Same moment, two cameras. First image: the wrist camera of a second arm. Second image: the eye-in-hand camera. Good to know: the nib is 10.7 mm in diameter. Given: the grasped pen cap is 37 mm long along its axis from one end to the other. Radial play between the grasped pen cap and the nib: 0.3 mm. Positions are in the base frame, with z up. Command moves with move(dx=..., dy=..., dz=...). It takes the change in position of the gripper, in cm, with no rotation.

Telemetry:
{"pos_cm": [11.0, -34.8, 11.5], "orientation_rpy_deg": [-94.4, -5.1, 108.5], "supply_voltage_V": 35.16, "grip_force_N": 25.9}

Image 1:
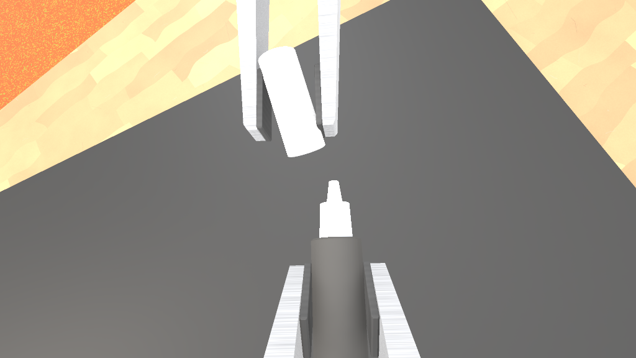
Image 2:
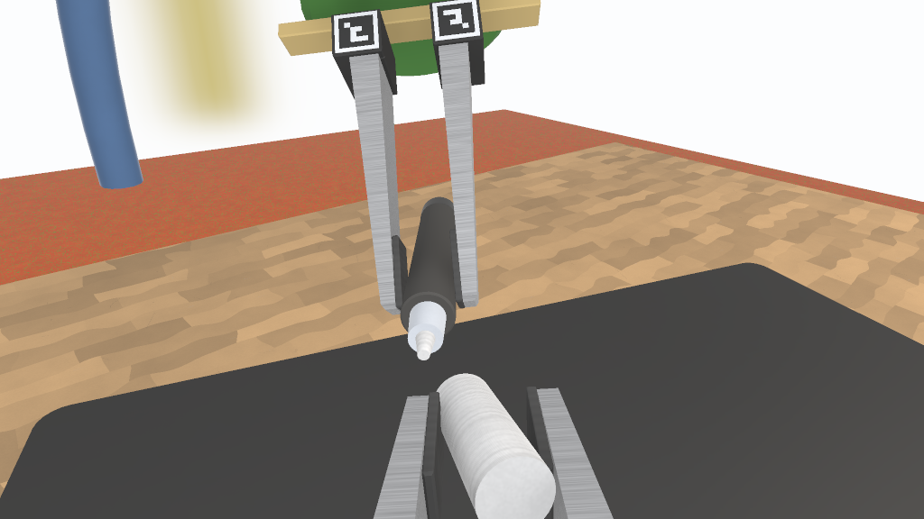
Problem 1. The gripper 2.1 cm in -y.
move(dx=0.0, dy=-2.1, dz=0.0)
